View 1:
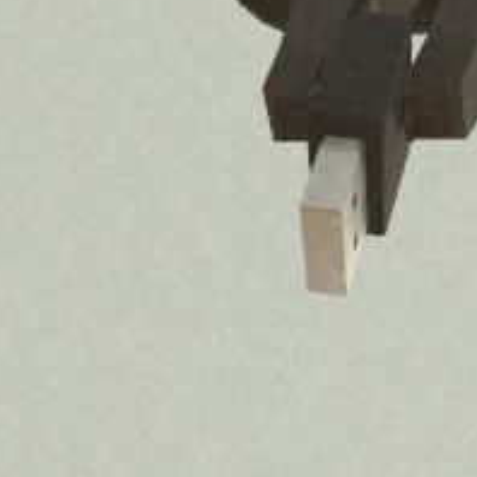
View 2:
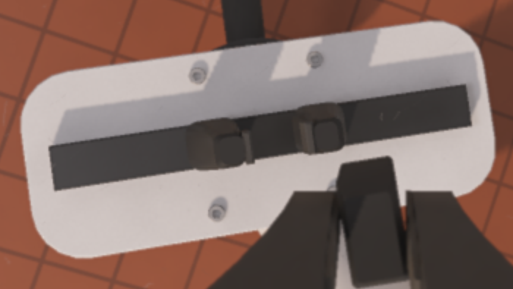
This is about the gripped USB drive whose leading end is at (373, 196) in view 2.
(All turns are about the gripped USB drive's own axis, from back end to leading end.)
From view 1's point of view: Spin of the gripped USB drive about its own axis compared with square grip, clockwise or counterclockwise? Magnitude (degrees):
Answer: Clockwise, 9 degrees
